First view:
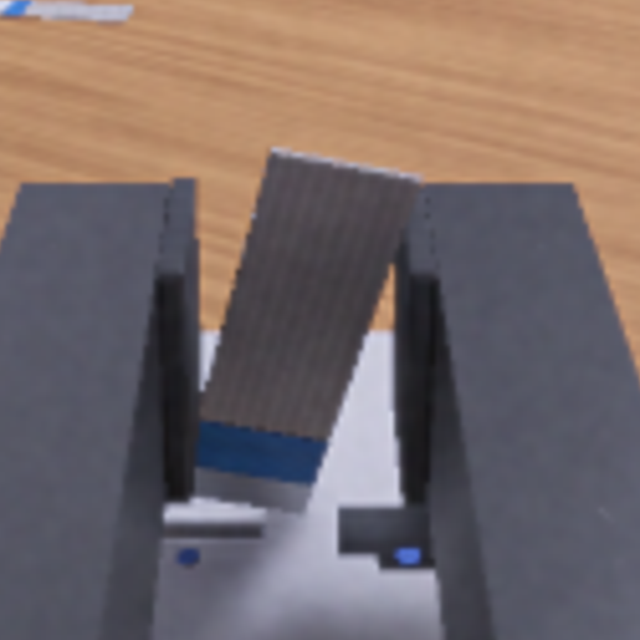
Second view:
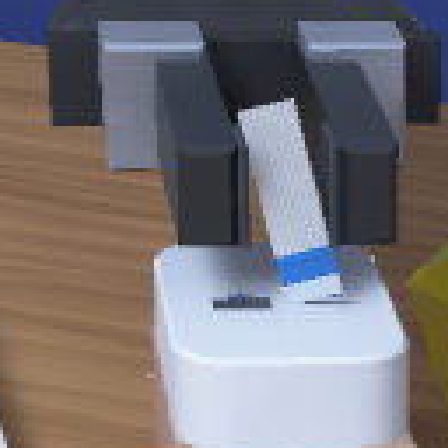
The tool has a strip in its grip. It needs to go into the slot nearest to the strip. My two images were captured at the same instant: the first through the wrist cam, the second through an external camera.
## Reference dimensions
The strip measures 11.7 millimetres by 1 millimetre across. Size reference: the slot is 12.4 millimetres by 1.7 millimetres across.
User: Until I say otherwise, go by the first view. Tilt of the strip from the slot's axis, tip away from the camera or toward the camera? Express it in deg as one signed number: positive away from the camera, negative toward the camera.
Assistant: 13
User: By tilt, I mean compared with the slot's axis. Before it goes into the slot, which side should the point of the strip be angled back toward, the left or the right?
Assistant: It should be angled back toward the right.
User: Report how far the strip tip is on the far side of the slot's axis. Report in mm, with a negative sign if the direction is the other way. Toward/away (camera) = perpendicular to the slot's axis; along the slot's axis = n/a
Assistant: 1.8
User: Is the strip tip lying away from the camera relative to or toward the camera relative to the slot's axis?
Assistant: Away
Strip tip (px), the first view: (240, 500)
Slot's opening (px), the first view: (190, 529)
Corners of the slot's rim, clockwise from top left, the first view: (122, 523), (260, 523), (260, 535), (120, 535)
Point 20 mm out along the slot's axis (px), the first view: (184, 340)
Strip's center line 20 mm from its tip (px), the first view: (289, 347)
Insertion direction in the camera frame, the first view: [0.00, 0.90, 0.43]
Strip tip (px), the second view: (314, 298)
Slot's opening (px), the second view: (334, 302)
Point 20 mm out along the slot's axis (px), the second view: (334, 208)
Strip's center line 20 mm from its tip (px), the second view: (290, 203)
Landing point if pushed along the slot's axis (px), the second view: (314, 306)
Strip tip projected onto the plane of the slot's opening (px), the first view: (241, 514)
